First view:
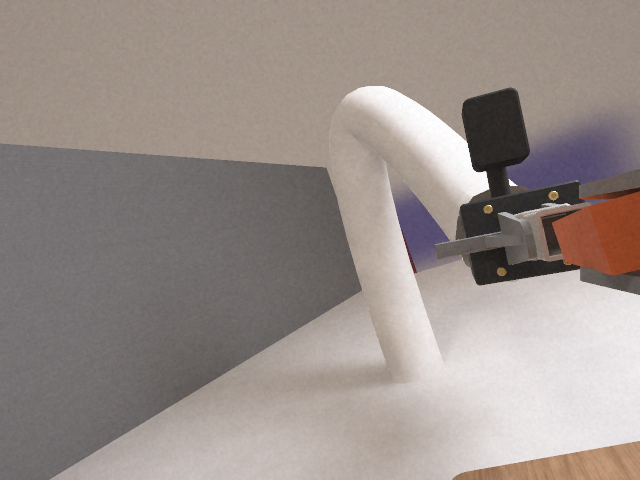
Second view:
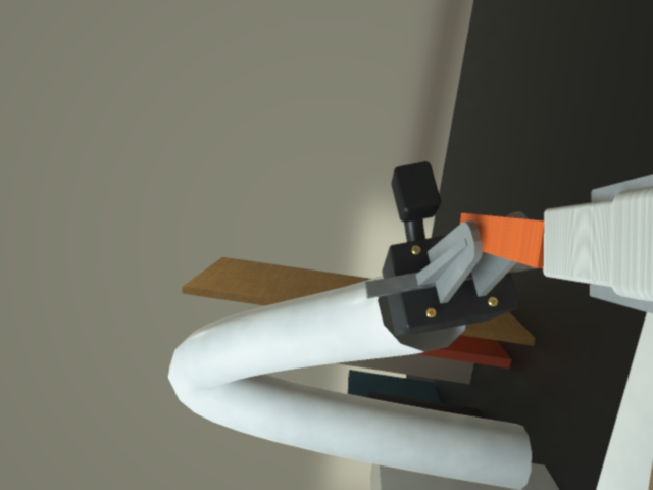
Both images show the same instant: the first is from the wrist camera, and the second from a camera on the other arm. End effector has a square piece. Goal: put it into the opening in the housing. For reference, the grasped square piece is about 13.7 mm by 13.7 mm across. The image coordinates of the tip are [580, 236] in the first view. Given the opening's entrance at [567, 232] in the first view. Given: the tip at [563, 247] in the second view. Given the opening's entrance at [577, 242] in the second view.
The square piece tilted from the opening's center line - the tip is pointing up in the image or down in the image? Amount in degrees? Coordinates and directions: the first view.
Down, 1°
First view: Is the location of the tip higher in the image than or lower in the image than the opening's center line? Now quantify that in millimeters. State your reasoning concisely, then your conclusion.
Tip at [580, 236], opening at [567, 232]
Gap along the axis ≈ 10.4 mm
Pushed straight in, it lands at [572, 236]
Its miss has a component of 3.8 px down in the image
Scale that way ≈ 2.83 px/mm
Offset = 3.8 / 2.83 = 1.3 mm
So: Lower, 1.3 mm
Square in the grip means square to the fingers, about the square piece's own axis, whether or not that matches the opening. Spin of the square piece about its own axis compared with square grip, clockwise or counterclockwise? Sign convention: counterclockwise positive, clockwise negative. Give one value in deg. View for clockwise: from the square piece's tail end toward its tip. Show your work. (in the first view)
Across its tip, its midline runs from [573, 216] to [587, 256]
Square in the fingers, that would run from [580, 215] to [581, 257]
So it's rolled about 16° counterclockwise
So: 16
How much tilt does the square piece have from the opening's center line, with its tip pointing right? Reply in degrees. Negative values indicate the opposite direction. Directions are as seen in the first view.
6
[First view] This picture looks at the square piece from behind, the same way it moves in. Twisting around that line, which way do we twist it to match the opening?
Clockwise.
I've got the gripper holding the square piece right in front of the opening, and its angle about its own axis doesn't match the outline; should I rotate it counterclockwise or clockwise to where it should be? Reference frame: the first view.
Rotate it 5° clockwise.
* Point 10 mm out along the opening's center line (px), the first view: [575, 232]
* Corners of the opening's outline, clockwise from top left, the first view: [541, 216], [585, 207], [594, 248], [549, 256]
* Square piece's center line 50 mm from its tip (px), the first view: [616, 232]
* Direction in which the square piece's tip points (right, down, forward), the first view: [0.38, 0.01, 0.92]
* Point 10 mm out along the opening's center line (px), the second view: [558, 242]
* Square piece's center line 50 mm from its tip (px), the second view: [493, 233]
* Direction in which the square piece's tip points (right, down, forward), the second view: [0.04, 0.10, -0.99]
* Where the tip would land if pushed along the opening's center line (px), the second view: [584, 247]
